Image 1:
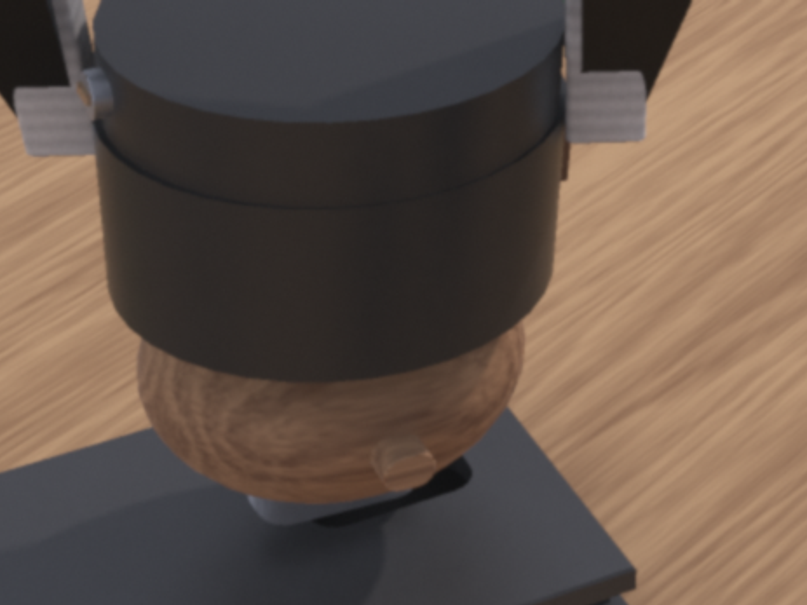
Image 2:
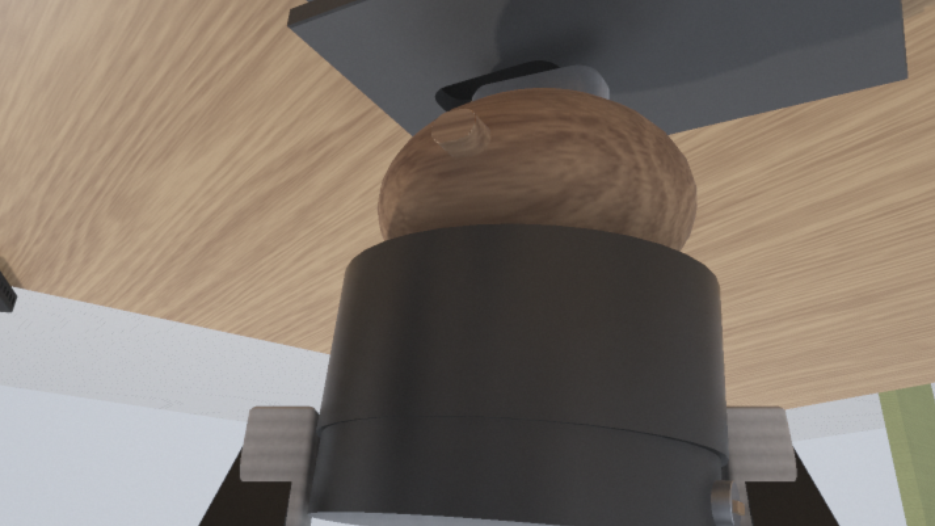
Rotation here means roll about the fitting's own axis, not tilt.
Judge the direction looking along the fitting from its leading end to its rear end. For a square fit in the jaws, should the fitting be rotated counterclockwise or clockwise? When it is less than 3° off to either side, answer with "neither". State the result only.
counterclockwise

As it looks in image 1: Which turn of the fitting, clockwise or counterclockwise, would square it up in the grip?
clockwise

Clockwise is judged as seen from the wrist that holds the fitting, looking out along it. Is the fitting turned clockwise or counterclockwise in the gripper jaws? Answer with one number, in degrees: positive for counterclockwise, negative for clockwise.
27

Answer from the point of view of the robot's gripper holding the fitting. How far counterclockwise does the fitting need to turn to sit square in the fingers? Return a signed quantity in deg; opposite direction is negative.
-27
